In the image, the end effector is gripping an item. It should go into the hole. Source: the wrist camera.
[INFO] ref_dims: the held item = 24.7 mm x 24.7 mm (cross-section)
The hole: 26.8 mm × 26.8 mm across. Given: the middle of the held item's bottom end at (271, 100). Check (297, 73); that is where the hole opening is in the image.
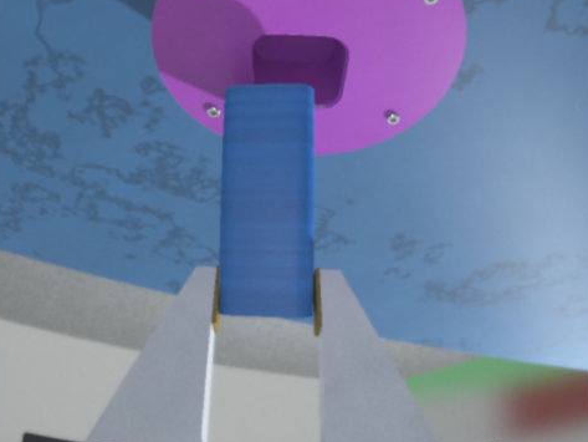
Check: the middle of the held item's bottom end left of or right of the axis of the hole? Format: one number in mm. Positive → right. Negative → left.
-7.7
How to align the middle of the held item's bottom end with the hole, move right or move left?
right
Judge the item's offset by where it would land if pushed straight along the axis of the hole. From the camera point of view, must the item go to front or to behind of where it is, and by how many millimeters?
To front, 4.5 mm
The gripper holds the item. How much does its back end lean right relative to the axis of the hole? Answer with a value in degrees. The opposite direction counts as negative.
-1
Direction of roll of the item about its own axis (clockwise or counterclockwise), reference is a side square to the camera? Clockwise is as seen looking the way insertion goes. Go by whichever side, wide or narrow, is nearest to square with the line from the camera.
counterclockwise
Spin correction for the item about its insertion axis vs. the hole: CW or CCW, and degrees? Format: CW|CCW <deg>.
CW 6
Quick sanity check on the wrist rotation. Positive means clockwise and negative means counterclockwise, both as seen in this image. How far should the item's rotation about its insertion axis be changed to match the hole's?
6°
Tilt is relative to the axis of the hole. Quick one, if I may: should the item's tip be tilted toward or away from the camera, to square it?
Away
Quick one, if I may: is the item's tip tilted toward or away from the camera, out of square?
Toward
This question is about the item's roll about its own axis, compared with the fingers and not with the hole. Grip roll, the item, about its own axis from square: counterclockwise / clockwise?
counterclockwise
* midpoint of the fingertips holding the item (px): (268, 272)
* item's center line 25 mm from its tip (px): (270, 184)
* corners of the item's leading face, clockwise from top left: (221, 86), (313, 83), (313, 114), (236, 115)
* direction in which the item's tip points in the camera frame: [0.02, -1.00, 0.02]
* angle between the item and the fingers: 32°
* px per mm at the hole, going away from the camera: 2.6
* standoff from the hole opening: 7.1 mm
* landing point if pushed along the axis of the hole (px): (271, 85)
